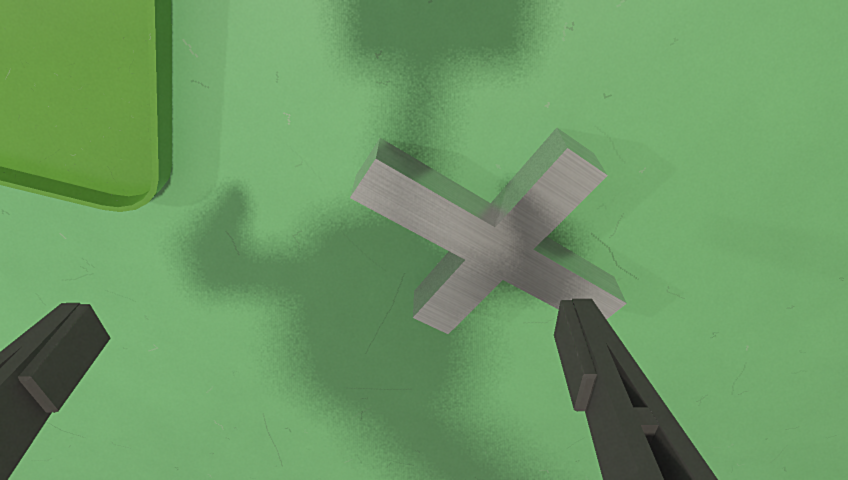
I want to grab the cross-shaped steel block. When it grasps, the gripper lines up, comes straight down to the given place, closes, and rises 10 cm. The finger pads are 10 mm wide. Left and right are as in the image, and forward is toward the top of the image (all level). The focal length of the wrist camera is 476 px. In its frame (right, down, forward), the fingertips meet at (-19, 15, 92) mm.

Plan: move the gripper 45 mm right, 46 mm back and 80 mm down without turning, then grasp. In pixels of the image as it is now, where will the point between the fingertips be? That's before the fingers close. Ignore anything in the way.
(496, 252)

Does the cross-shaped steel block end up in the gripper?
Yes

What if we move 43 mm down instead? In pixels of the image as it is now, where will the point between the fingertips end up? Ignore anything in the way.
(355, 201)

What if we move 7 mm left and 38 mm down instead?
(327, 210)

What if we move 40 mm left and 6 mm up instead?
(103, 338)
